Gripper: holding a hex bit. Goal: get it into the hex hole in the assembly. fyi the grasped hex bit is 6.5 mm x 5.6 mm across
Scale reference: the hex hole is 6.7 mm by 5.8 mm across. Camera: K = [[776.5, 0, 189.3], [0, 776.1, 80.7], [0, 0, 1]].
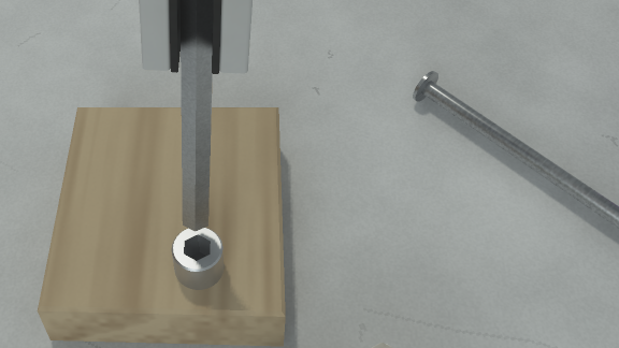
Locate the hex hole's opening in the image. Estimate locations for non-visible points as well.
(197, 247)
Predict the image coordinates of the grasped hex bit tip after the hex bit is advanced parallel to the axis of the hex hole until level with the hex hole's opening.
(197, 234)
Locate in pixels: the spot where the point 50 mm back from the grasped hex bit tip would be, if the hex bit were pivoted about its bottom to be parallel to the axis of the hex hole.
(179, 63)
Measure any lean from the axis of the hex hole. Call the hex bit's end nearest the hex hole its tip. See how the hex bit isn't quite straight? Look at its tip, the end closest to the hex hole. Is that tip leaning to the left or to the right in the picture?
Left
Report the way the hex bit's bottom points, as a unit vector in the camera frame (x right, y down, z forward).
[0.00, 0.75, 0.67]
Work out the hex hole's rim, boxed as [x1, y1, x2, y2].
[183, 235, 210, 260]
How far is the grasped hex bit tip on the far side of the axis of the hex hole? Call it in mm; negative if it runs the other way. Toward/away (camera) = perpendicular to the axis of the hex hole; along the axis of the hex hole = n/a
3.2
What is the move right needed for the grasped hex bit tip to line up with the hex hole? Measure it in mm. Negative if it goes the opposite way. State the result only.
-0.3
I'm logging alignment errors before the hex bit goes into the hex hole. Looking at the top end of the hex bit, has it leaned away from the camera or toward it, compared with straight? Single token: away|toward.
away
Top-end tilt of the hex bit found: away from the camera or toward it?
The top end is tilted 5° away from the camera.
